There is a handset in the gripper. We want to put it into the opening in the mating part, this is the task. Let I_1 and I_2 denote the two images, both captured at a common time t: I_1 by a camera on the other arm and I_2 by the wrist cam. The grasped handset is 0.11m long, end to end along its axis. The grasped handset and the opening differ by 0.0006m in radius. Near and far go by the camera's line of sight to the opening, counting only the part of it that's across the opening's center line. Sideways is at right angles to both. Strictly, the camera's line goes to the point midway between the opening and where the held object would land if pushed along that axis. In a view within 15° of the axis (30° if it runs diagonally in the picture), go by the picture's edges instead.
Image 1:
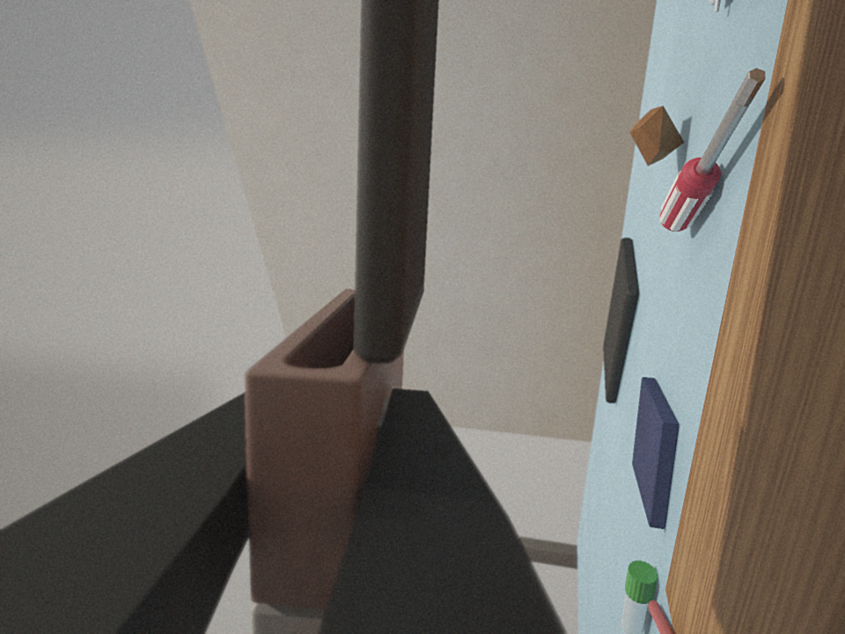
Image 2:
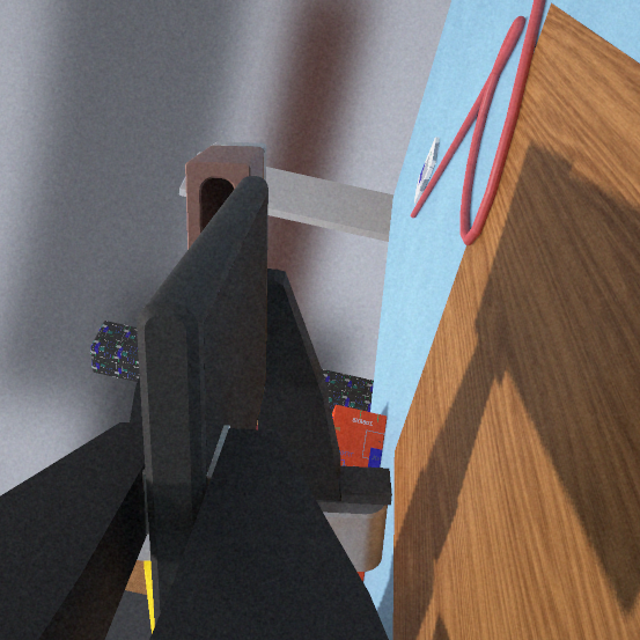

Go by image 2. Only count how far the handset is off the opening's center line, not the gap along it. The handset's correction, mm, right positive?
-9 mm

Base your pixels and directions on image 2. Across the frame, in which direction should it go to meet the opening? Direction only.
left

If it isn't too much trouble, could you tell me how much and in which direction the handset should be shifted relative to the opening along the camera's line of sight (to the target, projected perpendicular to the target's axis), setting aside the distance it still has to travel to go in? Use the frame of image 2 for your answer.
5 mm away from the camera
